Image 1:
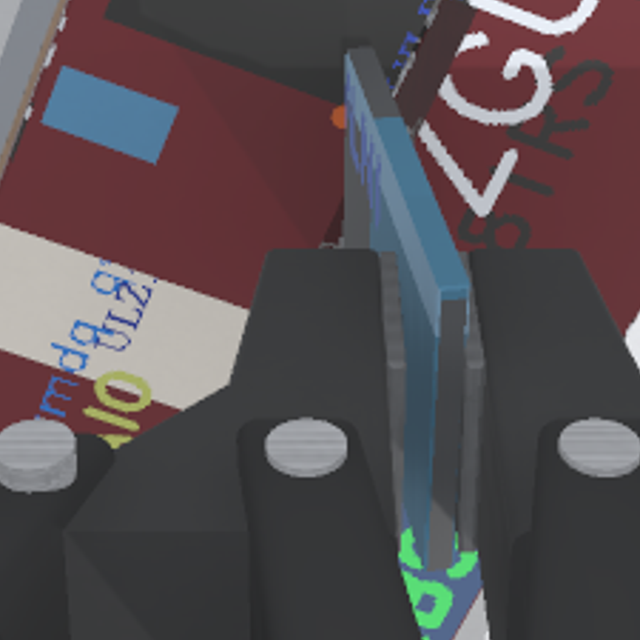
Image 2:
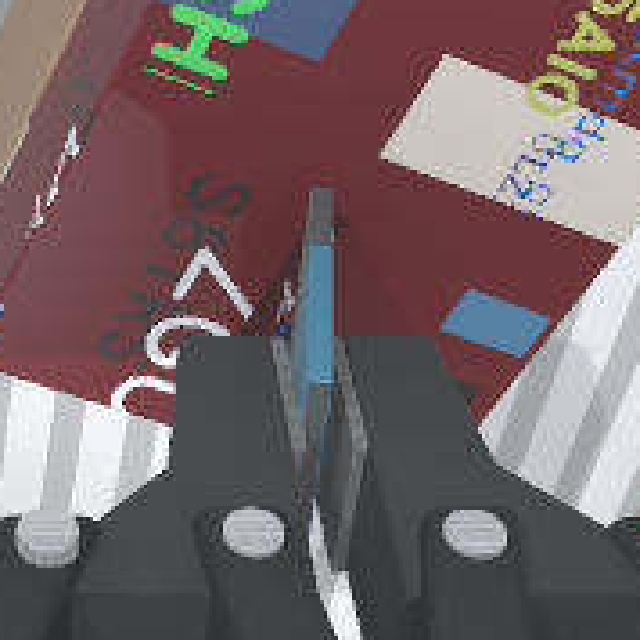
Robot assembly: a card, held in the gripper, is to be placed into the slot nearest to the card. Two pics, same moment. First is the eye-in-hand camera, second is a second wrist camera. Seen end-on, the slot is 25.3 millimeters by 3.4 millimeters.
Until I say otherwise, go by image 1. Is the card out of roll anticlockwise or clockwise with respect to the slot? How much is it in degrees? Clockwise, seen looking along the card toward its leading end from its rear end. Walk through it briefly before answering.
Across its leading end, its midline runs from (343, 177) to (368, 175)
Matched to the slot, that would run from (344, 173) to (367, 179)
So it's rolled about 22° anticlockwise
Answer: Anticlockwise, 22°
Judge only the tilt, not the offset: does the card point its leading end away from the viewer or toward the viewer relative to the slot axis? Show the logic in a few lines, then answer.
Leading end at (356, 176)
30 mm back along its center line: (439, 416)
If it were straight, that would be at (366, 393)
The difference has a component of 32.1 px away from the viewer
At about 12.55 px/mm, that's 32.1 / 12.55 = 2.6 mm
Its rear end leans asin(2.6 / 30) = 5° that way, so its leading end points toward the viewer
Answer: Toward
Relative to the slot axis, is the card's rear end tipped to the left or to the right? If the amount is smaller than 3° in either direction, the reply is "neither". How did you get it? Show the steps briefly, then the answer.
Leading end at (356, 176)
30 mm back along its center line: (439, 416)
If it were straight, that would be at (366, 393)
The difference has a component of 71.8 px to the right
At about 15.11 px/mm, that's 71.8 / 15.11 = 4.8 mm
Its rear end leans asin(4.8 / 30) = 9° that way, so its leading end points to the left
Answer: Right
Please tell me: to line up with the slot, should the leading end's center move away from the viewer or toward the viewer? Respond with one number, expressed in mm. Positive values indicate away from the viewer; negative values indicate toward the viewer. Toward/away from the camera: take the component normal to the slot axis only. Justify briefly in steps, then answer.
Image 1: leading end at (356, 176), slot at (395, 134)
Image 2: leading end at (307, 291), slot at (271, 310)
Let g be the gap along the axis, d the offset away from image 1's camera, and s the offset to the right in image 1
s ≈ -3.4 mm
In image 1 it looks 3.1 mm out along the axis: 0.45 g + 0.89 d + 0.02 s = 3.1
In image 2 it looks -1.1 mm out along the axis: 0.63 g - 0.77 d - 0.15 s = -1.1
Solving: g = 1.1 mm, d = 3.0 mm
Answer: -3.0
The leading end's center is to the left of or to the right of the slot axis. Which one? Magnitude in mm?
Left, 3.4 mm
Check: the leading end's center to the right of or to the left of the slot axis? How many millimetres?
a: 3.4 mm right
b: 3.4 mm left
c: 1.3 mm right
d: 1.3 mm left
b
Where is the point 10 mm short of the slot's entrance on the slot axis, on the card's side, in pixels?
(400, 194)
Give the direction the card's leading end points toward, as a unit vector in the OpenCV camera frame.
[-0.16, -0.47, 0.87]
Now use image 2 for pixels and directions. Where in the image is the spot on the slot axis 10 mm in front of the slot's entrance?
(284, 373)
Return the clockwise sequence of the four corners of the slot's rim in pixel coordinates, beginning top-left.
(317, 209), (348, 220), (229, 401), (200, 392)
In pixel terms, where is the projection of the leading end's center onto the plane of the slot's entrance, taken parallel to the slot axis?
(305, 284)
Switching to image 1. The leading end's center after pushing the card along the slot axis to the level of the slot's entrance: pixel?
(356, 169)
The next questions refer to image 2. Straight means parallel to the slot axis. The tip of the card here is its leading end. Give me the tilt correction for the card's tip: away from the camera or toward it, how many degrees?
Toward the camera, 7°
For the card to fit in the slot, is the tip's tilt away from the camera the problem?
Yes
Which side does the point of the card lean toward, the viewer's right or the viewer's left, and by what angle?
The viewer's right, 8°
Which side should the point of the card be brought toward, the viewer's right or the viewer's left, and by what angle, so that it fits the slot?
The viewer's left, 8°
